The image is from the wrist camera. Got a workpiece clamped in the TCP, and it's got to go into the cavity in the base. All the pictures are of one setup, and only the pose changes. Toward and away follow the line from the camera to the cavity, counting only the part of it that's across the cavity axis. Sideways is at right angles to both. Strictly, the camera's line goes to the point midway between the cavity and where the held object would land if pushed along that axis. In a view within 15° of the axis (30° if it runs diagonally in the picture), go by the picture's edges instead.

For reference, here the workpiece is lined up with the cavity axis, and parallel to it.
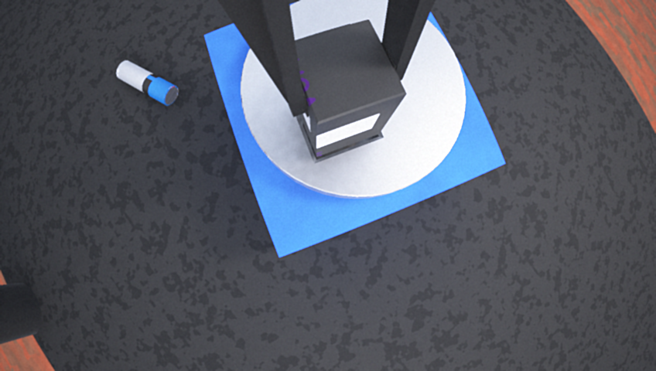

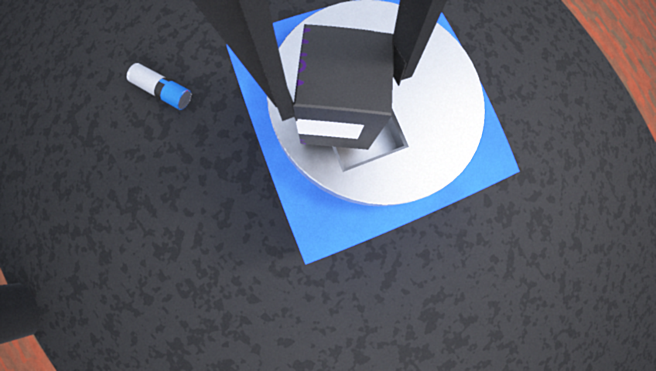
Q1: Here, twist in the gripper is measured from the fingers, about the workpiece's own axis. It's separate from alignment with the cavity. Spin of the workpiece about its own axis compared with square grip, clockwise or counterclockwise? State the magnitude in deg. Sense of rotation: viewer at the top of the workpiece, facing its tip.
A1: Clockwise, 26 degrees
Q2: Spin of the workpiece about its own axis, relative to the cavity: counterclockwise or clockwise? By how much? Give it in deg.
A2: Clockwise, 26 degrees

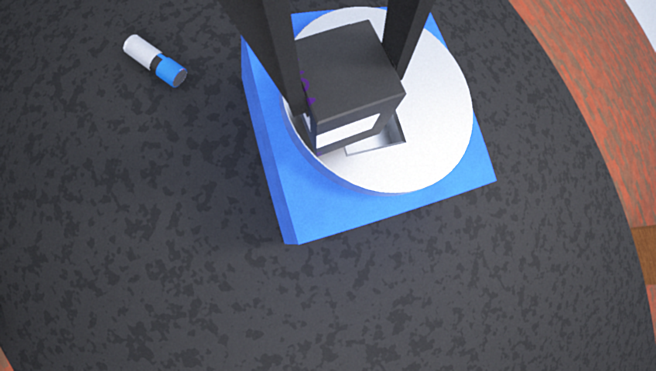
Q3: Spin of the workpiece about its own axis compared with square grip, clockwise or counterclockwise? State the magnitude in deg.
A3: 0 degrees
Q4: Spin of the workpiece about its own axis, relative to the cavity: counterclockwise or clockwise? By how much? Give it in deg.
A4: Counterclockwise, 5 degrees
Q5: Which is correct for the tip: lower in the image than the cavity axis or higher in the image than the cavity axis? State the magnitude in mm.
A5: Lower, 5.5 mm

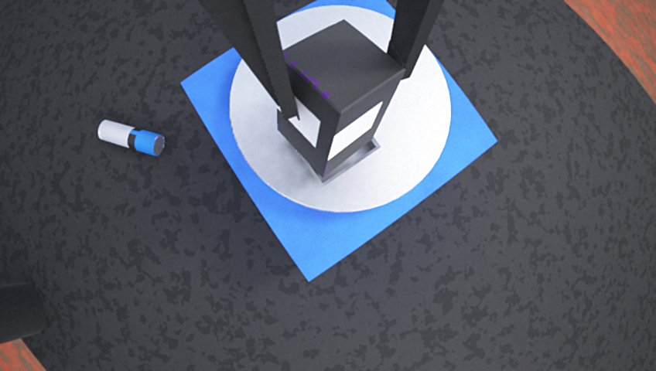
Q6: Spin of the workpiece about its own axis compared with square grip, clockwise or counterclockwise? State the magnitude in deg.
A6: Counterclockwise, 21 degrees
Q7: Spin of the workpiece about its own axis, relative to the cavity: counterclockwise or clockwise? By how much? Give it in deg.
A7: Counterclockwise, 6 degrees
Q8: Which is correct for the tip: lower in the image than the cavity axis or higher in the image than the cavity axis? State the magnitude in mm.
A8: Lower, 1.1 mm

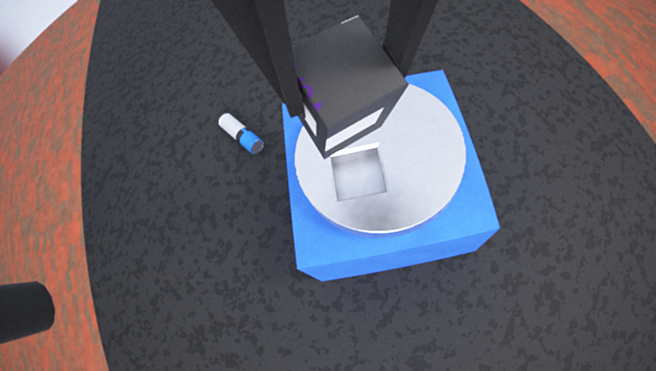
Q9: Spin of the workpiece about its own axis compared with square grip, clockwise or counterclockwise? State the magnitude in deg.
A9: Counterclockwise, 10 degrees
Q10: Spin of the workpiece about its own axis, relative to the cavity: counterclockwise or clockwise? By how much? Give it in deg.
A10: Counterclockwise, 22 degrees
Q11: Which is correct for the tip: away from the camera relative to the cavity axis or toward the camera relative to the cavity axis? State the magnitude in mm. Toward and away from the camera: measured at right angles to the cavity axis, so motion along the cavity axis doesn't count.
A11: Toward, 0.4 mm

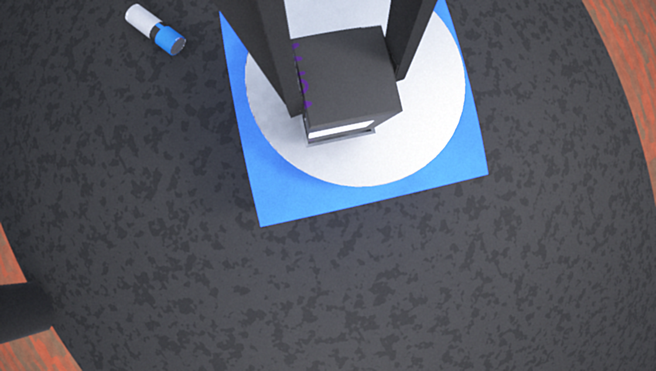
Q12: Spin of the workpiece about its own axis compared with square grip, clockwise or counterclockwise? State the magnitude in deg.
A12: Clockwise, 9 degrees
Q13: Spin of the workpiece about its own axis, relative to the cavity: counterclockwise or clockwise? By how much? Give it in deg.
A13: 0 degrees
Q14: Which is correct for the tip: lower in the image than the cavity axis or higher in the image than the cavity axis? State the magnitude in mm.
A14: Higher, 0.1 mm

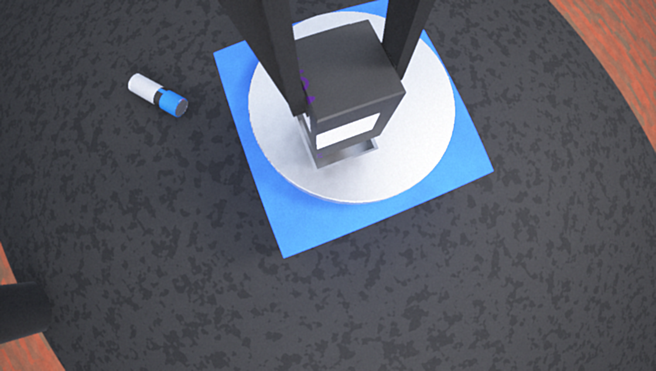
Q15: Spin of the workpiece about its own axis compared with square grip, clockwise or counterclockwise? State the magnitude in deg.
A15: 0 degrees
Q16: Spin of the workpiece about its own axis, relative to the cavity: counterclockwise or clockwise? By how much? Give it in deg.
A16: 0 degrees
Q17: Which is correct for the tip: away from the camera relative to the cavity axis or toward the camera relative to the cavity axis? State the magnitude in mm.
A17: Away, 0.2 mm
